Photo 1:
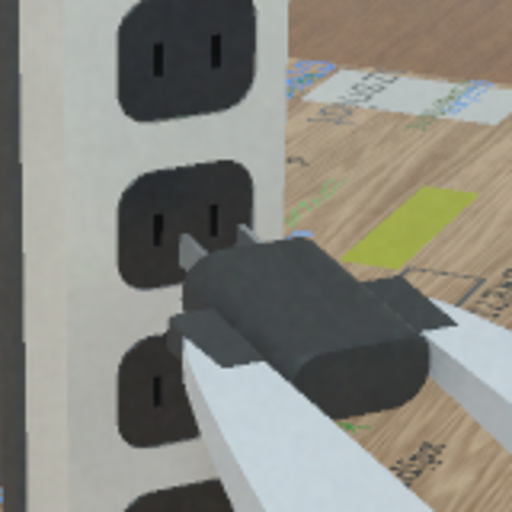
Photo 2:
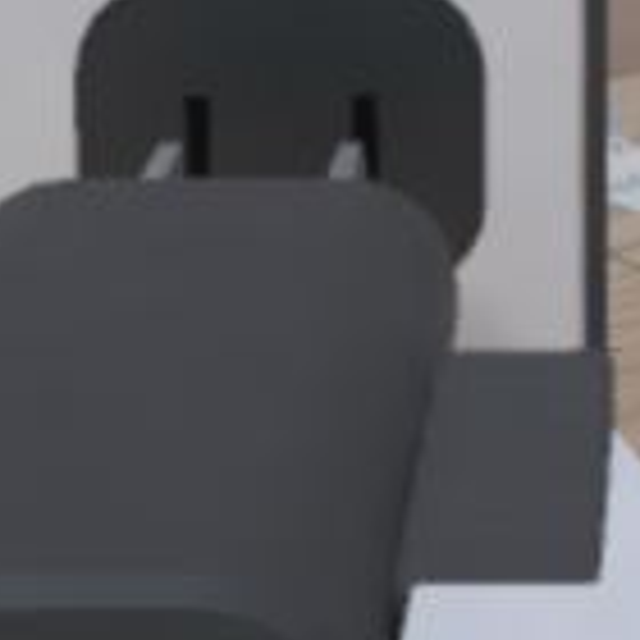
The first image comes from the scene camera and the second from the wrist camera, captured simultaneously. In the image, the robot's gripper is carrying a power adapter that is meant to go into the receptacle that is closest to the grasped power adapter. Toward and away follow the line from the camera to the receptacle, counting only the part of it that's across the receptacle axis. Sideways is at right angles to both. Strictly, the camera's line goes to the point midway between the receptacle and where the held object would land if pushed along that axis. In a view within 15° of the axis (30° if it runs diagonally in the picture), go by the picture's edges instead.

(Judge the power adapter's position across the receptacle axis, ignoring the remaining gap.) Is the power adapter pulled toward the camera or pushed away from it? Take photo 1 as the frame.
pushed
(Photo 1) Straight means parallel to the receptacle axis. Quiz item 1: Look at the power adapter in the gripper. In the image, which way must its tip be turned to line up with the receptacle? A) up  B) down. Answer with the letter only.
B
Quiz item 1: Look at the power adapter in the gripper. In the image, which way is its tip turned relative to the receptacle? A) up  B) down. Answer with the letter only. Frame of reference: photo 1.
A
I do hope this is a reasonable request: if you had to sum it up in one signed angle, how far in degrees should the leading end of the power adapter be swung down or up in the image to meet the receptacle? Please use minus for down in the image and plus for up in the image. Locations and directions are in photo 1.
-6°
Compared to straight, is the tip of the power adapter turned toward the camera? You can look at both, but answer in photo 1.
Yes
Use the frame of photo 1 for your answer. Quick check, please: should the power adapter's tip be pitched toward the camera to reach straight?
No
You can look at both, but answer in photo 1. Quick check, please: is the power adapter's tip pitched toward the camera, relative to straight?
Yes
